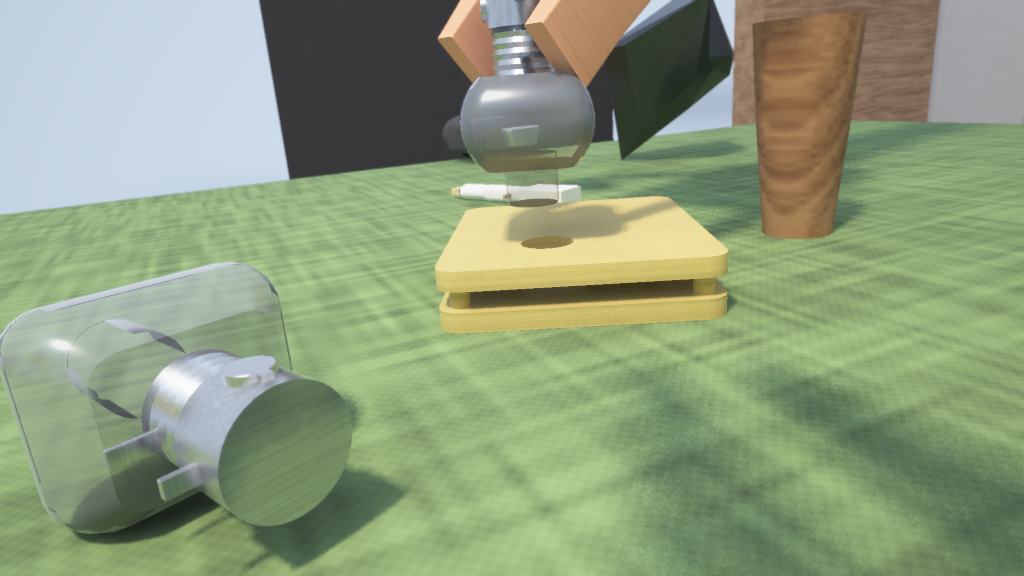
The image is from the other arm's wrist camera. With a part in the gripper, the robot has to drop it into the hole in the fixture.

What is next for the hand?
Shift the part 3 mm to the right and 5 mm nearer to the camera. Then guide it straight in.

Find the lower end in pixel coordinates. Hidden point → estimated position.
[533, 202]

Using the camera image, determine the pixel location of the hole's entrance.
[547, 242]

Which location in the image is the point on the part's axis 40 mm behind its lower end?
[523, 45]

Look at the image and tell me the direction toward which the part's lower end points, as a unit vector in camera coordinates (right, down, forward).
[0.07, 0.95, 0.29]

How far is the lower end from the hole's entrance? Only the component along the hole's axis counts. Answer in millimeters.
10 mm

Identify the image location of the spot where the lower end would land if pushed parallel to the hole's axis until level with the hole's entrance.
[535, 238]
